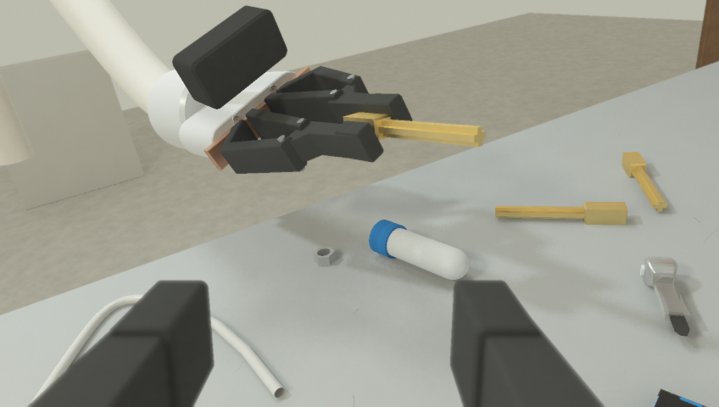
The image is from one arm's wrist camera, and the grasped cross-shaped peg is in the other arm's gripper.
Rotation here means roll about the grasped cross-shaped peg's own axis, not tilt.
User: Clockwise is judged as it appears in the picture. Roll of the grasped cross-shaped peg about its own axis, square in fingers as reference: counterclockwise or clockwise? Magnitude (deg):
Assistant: Clockwise, 24.2 degrees
